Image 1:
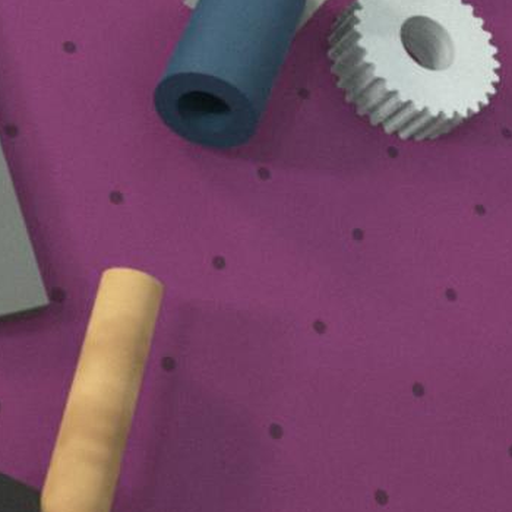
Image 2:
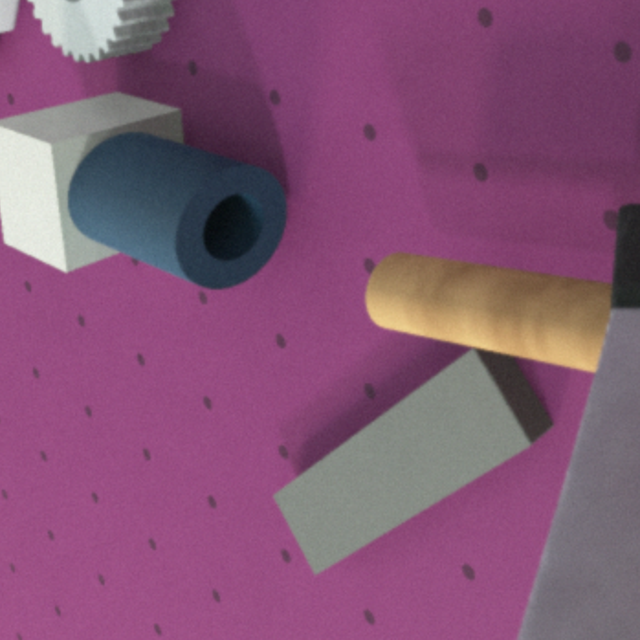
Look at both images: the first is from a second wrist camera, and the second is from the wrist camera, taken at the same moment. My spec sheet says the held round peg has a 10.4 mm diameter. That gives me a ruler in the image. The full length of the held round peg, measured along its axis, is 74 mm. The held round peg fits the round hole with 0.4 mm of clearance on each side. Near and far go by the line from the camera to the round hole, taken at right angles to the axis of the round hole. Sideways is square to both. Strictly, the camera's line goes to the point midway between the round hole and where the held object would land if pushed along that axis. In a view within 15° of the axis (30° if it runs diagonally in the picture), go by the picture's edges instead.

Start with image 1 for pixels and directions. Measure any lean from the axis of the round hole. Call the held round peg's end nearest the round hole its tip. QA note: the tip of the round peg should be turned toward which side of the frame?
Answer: Right
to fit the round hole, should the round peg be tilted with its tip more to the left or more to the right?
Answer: right
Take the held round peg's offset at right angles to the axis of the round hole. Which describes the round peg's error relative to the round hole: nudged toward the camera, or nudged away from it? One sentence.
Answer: It's nudged toward the camera.
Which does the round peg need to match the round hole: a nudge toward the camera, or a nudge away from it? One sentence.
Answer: It needs a nudge away from the camera.
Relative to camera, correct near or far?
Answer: Far
